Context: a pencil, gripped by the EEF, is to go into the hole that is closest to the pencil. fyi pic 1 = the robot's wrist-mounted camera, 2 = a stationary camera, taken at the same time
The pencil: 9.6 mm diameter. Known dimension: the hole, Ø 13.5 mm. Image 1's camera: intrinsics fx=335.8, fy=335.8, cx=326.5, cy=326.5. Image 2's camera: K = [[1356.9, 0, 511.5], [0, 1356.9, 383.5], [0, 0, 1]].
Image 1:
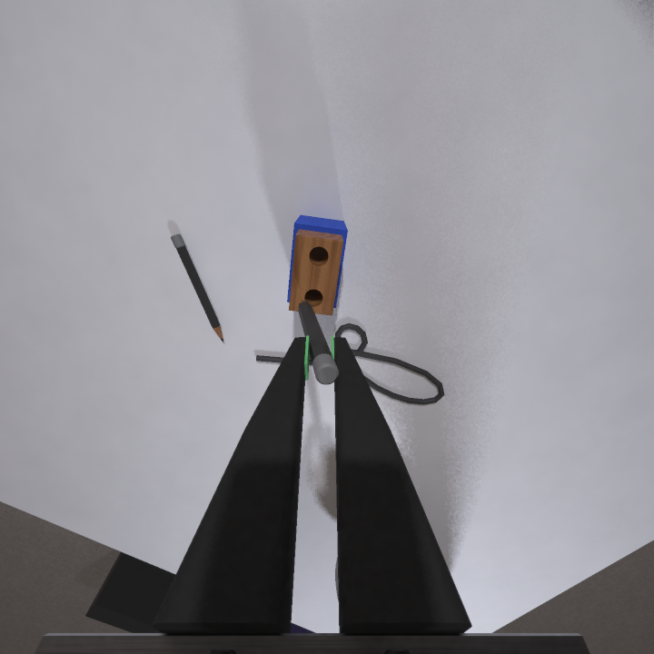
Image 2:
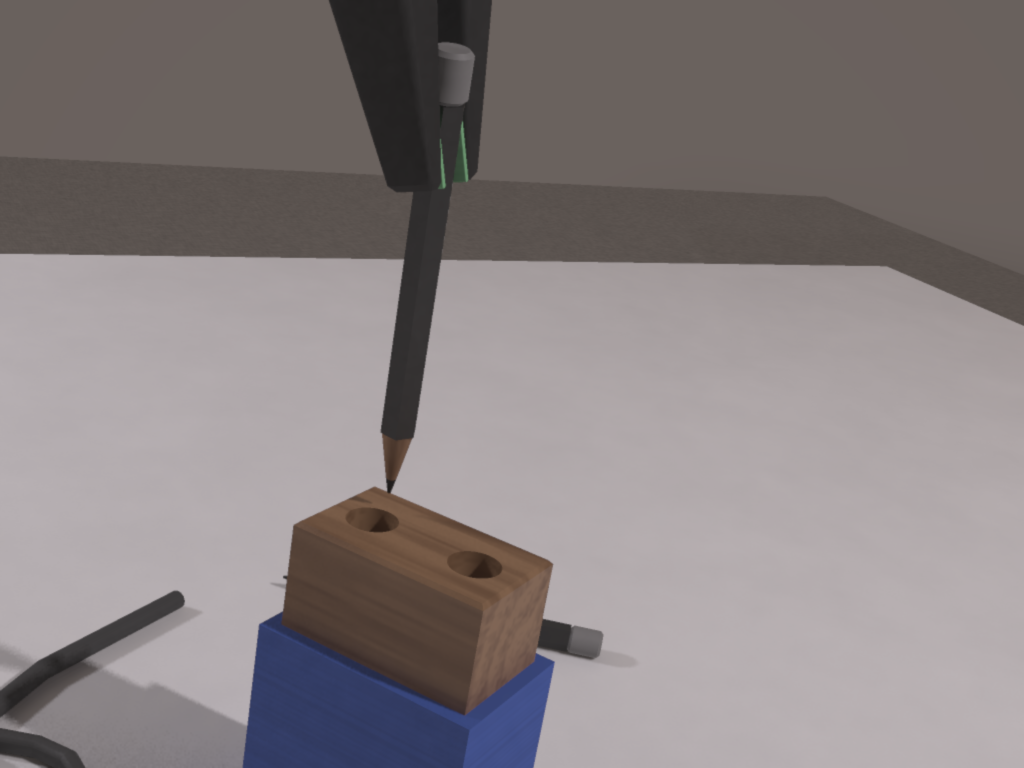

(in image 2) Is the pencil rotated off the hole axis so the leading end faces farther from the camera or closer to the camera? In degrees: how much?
10° farther

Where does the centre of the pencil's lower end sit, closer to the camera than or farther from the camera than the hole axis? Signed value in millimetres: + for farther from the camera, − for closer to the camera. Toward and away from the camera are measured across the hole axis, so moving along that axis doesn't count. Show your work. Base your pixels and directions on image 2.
Image 2: leading end at (389, 492), hole at (372, 519)
Image 1: leading end at (302, 300), hole at (313, 298)
Let g be the gap along the axis, d the offset away from image 2's camera, and s the offset to the right in image 2
s ≈ 3.2 mm
In image 2 it looks 7.4 mm out along the axis: 0.9 g + 0.44 d = 7.4
In image 1 it looks -8.0 mm across the axis (right is positive): -0.85 d - 0.53 s = -8.0
Solving: g = 4.6 mm, d = 7.4 mm
So: 7.4

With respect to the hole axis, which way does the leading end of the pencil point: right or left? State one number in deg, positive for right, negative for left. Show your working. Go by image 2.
Leading end at (389, 492)
50 mm back along its center line: (414, 319)
If it were straight, that would be at (416, 306)
The difference has a component of 0.6 px left
At about 4.2 px/mm, that's 0.6 / 4.2 = 0.1 mm
Its rear end leans asin(0.1 / 50) = 0° that way
So: 0

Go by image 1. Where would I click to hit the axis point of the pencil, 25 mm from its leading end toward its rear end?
(305, 310)

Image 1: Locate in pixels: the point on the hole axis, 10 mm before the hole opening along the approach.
(313, 302)

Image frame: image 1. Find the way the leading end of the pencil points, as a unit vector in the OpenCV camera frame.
[-0.16, -0.33, 0.93]

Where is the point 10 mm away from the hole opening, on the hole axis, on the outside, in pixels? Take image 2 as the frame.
(377, 483)

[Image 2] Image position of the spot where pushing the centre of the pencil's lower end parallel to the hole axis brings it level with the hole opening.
(386, 508)

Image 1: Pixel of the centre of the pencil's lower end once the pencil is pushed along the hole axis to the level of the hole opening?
(302, 298)

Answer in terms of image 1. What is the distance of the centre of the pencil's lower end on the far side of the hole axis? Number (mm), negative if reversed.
1.6

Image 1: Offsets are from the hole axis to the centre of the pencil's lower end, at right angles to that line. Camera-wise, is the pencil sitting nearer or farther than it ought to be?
farther

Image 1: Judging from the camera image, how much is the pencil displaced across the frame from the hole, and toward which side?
8.0 mm toward the left

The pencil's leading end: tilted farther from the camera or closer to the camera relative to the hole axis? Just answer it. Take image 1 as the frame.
farther

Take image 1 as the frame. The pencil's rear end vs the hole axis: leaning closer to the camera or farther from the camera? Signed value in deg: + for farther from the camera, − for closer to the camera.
-6
